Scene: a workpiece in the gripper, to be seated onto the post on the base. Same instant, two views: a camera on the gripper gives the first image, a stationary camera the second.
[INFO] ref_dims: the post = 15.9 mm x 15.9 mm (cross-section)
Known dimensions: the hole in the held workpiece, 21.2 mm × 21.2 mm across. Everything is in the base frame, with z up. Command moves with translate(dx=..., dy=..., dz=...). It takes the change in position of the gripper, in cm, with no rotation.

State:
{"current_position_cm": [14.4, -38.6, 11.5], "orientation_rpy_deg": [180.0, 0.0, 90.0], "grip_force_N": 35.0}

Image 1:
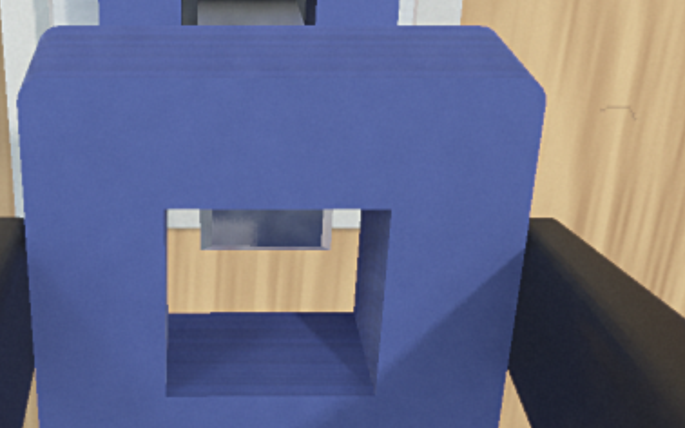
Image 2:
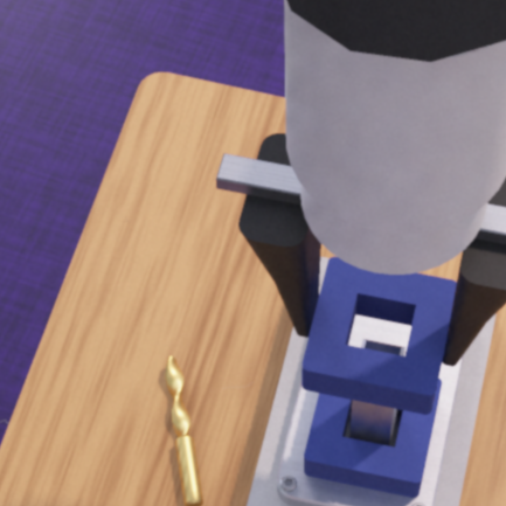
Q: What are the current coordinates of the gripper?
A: [14.4, -38.6, 11.5]
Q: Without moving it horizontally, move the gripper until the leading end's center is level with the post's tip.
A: translate(dx=0.0, dy=0.0, dz=-0.9)
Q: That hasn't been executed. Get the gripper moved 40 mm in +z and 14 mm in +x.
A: translate(dx=1.4, dy=0.0, dz=4.0)
